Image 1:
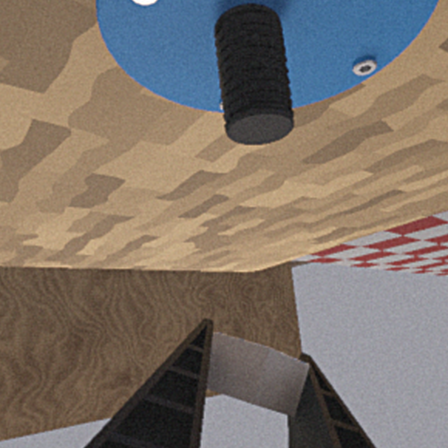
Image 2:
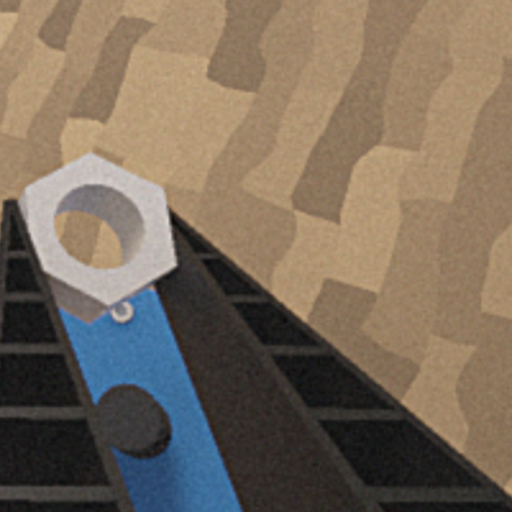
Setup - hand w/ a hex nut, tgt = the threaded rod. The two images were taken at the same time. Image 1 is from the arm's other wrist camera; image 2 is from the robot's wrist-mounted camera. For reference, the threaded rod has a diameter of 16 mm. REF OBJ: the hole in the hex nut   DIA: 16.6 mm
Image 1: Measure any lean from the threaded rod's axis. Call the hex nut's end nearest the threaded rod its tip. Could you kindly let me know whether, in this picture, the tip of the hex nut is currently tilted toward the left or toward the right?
The tip is tilted toward the right.
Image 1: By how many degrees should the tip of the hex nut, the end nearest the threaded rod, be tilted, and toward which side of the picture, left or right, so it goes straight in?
25° to the left
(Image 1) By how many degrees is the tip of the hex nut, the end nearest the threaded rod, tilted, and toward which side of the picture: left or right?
25° to the right
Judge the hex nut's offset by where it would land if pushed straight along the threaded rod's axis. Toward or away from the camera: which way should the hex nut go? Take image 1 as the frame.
Toward the camera
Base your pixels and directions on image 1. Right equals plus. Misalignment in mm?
-7.2 mm
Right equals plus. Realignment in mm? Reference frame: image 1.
7.2 mm
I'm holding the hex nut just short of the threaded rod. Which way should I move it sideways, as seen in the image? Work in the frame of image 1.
Right.
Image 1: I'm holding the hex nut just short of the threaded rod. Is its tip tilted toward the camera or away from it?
Away from the camera.
